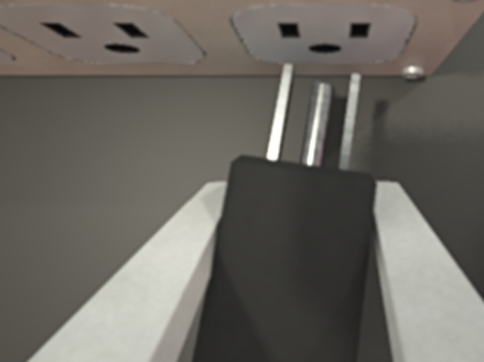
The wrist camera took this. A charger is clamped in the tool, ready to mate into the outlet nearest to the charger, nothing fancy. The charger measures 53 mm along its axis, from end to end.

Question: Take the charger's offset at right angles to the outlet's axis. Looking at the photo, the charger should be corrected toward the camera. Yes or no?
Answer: Yes

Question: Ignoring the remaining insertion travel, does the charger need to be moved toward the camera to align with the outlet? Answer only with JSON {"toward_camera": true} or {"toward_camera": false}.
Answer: {"toward_camera": true}

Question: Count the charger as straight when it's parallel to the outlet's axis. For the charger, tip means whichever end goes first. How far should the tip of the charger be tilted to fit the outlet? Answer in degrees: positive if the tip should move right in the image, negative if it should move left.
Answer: -8.3°

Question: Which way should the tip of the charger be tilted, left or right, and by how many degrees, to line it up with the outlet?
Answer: Left, 8.3 degrees

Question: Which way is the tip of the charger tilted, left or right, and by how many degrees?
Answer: Right, 8.3 degrees
